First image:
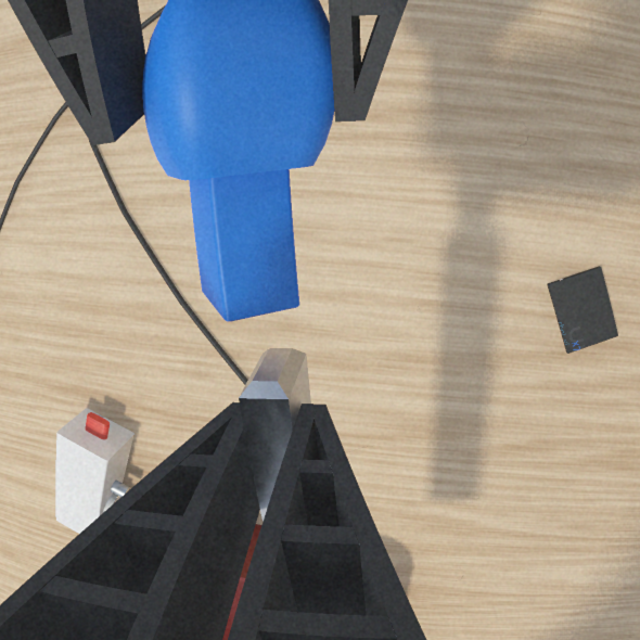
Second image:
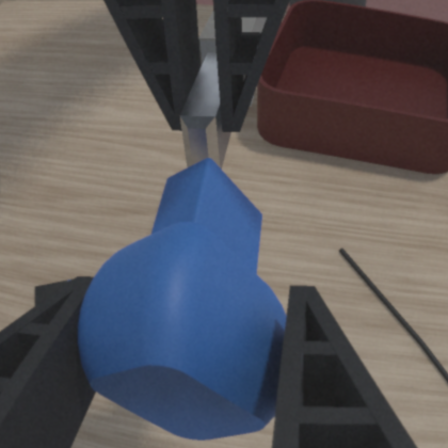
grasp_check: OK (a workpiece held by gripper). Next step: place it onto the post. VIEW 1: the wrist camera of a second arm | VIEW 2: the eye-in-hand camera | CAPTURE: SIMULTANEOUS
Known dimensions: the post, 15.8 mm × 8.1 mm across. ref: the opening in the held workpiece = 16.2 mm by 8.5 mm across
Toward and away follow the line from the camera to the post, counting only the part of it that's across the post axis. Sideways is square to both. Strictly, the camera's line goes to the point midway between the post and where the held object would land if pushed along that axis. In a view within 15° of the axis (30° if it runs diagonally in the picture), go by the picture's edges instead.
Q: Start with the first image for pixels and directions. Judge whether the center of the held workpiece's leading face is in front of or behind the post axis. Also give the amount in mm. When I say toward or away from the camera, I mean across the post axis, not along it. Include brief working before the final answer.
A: The first image: leading end at [247, 299], post at [273, 363]
The second image: leading end at [215, 197], post at [199, 150]
Let g be the gap along the axis, d the offset away from the first image's camera, and s the offset to the right in the first image
s ≈ -3.0 mm
In the first image it looks 11.3 mm out along the axis: 0.89 g + 0.45 d + 0.01 s = 11.3
In the second image it looks 6.6 mm across the axis (right is positive): 0.61 d - 0.79 s = 6.6
Solving: g = 9.2 mm, d = 6.9 mm
So: 6.9 mm behind

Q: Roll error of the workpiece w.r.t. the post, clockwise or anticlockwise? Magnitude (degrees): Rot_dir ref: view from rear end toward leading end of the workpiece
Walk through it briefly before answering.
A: Across its leading end, its midline runs from [212, 306] to [281, 292]
Matched to the post, that would run from [213, 300] to [282, 297]
So it's rolled about 32° anticlockwise
So: 32 degrees anticlockwise

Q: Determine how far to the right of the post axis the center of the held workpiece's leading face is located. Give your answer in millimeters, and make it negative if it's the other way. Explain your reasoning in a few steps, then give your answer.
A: Leading end at [247, 299], post at [273, 363]
Gap along the axis ≈ 9.3 mm
Pushed straight on, it lands at [253, 348]
Its miss has a component of 17.6 px to the left
Scale that way ≈ 5.82 px/mm
Offset = 17.6 / 5.82 = 3.0 mm
So: -3.0

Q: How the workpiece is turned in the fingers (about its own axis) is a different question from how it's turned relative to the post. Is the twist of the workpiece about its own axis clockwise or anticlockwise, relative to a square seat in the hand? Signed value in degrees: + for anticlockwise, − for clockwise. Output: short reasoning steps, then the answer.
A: Across its leading end, its midline runs from [212, 306] to [281, 292]
Square in the fingers, that would run from [213, 300] to [282, 297]
So it's rolled about 30° anticlockwise
So: 30

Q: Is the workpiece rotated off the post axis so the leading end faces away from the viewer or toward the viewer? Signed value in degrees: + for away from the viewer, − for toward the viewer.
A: -3

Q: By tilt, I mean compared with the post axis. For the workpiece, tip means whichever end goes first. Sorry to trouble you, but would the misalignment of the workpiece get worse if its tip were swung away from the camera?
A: No

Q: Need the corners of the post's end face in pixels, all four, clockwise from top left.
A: [269, 348], [292, 348], [277, 381], [252, 380]

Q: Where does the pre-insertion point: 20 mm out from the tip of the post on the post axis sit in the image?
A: [260, 245]

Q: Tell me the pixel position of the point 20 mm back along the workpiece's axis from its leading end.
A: [235, 180]

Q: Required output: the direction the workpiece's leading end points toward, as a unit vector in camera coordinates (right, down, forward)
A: [0.02, 0.94, 0.35]

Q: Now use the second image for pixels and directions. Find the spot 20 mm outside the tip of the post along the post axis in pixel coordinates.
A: [179, 210]

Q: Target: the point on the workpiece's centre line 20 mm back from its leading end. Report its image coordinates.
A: [202, 268]

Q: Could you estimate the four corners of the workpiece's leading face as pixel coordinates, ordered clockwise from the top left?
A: [165, 178], [210, 155], [264, 215], [220, 233]

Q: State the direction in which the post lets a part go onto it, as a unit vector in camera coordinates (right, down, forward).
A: [0.02, -0.67, 0.75]

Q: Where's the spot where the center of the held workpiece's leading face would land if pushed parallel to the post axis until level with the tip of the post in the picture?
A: [222, 170]

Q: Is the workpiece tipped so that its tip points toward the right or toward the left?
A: Its tip points toward the left.

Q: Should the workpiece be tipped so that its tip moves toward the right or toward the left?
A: Its tip should move toward the right.
